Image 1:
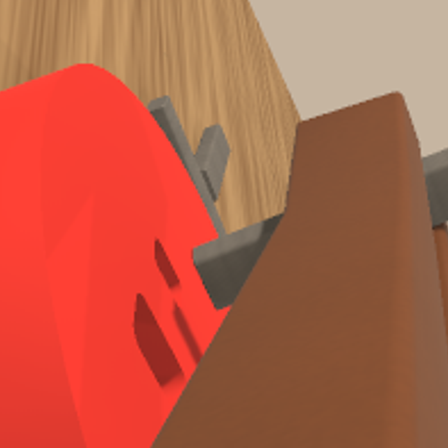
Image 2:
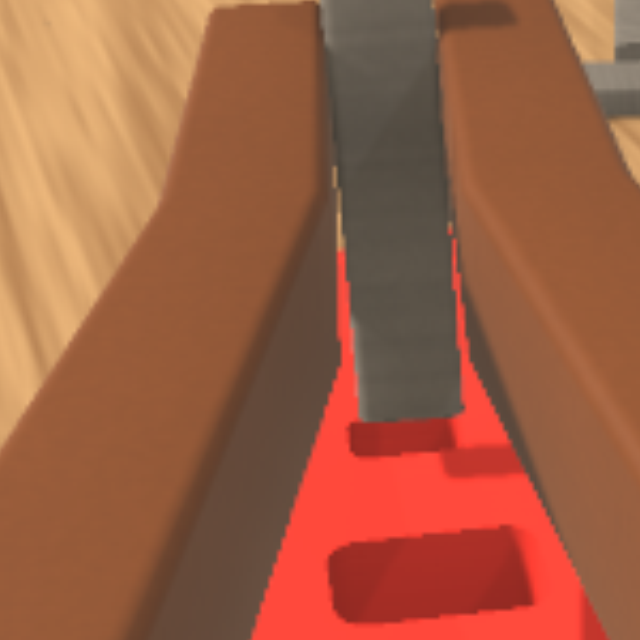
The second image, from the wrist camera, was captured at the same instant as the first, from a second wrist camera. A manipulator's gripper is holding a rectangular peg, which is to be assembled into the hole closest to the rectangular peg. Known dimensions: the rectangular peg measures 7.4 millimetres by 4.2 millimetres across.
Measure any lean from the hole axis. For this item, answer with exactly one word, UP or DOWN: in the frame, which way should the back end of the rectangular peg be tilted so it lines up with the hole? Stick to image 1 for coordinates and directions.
DOWN

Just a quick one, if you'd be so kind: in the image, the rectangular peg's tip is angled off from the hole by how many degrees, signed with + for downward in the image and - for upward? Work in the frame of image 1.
+3°

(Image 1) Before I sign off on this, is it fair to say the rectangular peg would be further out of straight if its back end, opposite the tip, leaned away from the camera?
Yes

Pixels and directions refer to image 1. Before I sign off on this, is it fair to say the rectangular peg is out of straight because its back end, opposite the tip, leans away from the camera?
Yes

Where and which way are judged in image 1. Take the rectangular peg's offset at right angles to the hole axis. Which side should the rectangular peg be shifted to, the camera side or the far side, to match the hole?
The far side, 2.9 mm.

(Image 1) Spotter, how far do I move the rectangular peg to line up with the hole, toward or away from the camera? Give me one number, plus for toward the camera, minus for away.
-2.9 mm

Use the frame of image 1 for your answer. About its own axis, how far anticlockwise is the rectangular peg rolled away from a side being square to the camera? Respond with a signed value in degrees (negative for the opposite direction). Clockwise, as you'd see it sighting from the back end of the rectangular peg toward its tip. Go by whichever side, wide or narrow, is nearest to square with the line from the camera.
27
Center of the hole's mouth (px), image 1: [168, 273]
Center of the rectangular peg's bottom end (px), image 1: [204, 279]
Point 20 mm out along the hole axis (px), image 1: [325, 220]
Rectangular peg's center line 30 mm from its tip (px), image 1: [443, 186]
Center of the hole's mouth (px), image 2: [405, 434]
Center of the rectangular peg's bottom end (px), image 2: [411, 407]
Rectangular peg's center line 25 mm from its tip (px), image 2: [383, 74]
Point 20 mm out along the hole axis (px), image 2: [388, 191]
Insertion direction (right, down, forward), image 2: [0.08, 0.92, 0.39]
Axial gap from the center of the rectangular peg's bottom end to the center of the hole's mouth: 4.6 mm
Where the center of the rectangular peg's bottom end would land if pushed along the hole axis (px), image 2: [415, 461]
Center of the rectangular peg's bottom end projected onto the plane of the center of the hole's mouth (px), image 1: [167, 291]
